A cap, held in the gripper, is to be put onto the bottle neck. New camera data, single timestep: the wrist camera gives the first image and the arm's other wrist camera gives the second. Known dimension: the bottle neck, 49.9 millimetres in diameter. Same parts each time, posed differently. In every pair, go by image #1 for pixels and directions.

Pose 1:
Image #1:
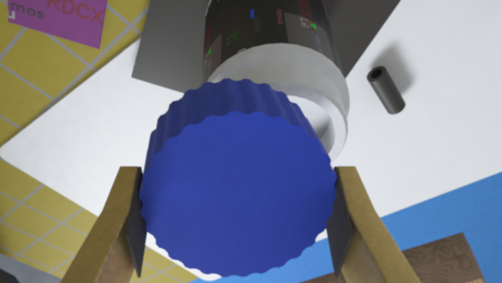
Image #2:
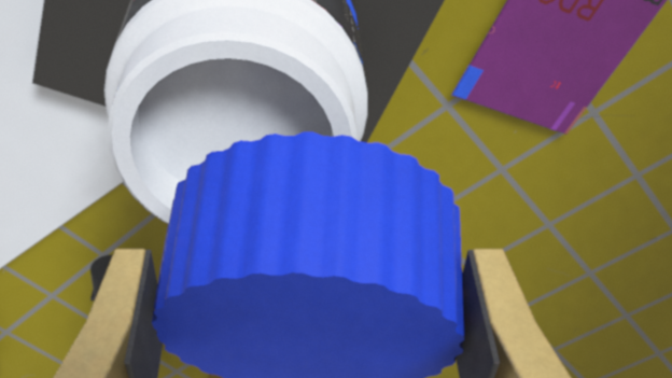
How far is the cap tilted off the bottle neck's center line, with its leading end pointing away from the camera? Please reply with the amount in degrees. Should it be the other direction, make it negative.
18
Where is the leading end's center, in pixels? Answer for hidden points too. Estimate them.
(231, 160)
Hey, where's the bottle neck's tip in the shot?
(277, 141)
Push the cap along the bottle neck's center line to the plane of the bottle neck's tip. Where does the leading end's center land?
(231, 129)
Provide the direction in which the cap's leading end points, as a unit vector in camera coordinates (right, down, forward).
[-0.07, -0.53, 0.85]

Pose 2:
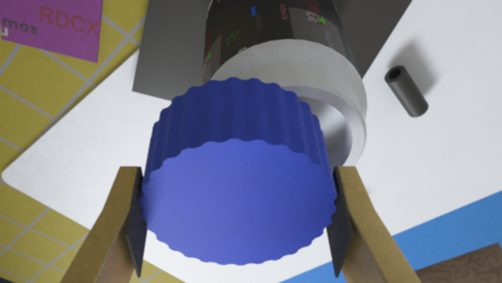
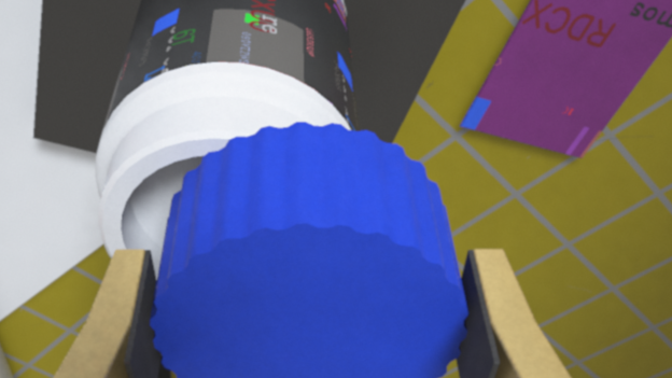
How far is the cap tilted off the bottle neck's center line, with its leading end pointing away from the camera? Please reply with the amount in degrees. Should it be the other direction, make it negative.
0
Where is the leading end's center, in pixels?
(236, 150)
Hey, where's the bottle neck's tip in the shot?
(286, 149)
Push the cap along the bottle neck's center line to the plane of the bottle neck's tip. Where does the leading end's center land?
(236, 150)
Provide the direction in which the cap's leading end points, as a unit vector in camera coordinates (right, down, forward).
[0.00, -0.74, 0.67]

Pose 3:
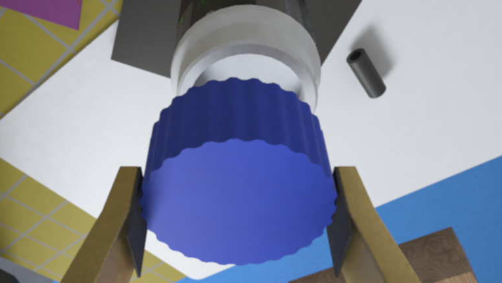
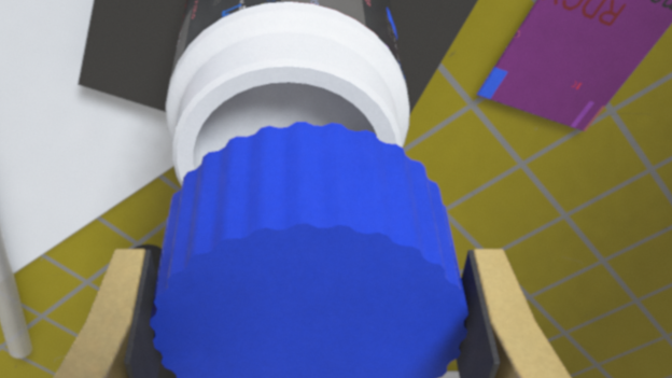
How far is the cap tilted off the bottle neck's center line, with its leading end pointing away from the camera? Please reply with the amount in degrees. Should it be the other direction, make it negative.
0
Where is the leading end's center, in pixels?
(236, 150)
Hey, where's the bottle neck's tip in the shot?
(246, 106)
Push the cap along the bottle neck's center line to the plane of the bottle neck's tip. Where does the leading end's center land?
(235, 106)
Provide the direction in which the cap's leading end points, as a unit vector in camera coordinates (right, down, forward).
[0.00, -0.74, 0.67]

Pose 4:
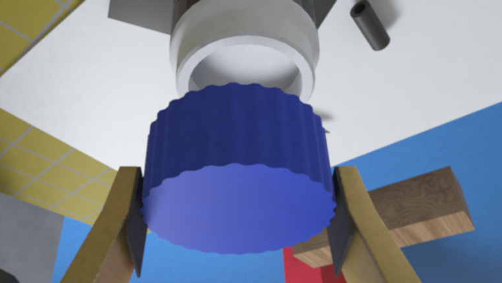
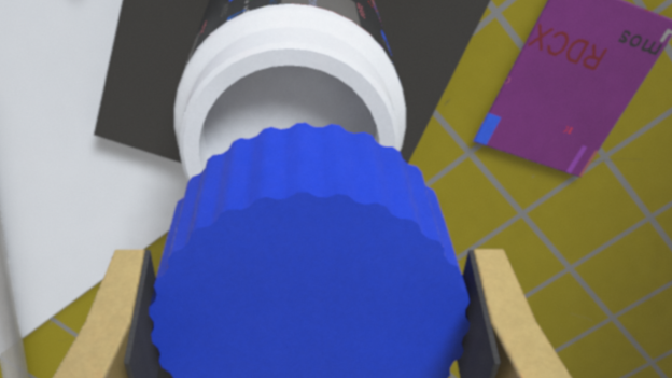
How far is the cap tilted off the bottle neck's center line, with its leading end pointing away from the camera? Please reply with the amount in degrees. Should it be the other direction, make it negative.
0
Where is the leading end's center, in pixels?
(236, 145)
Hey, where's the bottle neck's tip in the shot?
(245, 89)
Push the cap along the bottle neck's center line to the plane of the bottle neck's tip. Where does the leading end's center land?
(235, 75)
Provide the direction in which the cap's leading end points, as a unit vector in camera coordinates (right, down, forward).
[-0.01, -0.86, 0.51]

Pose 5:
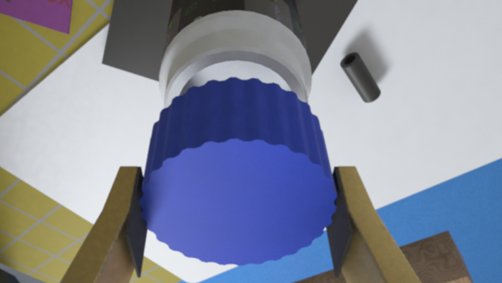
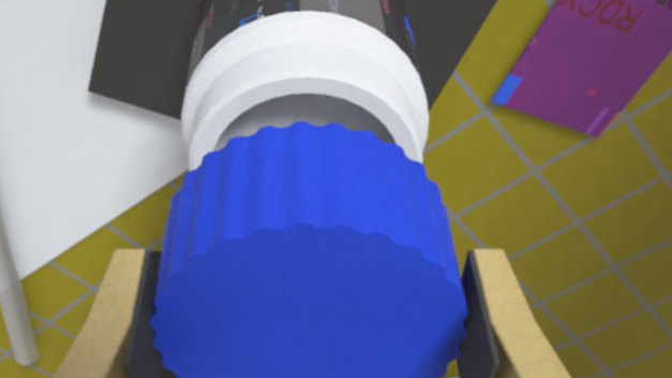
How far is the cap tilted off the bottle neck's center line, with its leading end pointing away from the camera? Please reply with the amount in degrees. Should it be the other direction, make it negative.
0
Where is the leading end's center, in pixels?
(236, 150)
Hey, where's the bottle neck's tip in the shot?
(235, 113)
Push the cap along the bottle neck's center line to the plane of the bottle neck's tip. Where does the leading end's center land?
(235, 113)
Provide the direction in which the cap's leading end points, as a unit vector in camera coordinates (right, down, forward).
[0.00, -0.74, 0.67]

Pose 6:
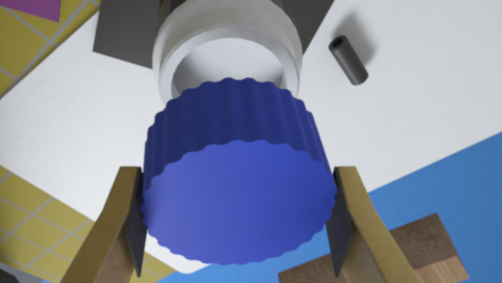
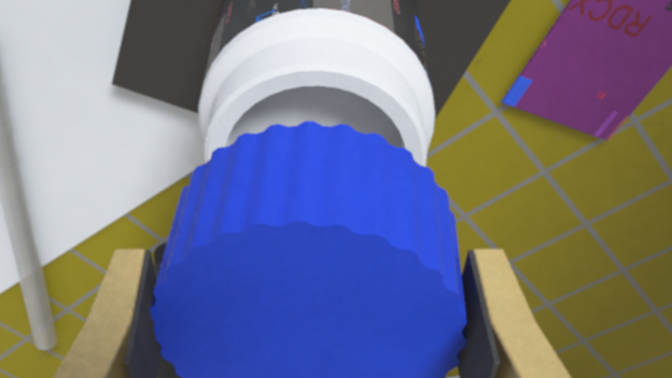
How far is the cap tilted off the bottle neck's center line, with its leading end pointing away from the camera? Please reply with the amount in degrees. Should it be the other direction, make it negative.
0
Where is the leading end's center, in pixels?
(232, 150)
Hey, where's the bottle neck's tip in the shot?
(229, 91)
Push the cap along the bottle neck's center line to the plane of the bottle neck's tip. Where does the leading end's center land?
(228, 98)
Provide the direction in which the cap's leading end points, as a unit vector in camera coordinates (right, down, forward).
[-0.08, -0.75, 0.66]
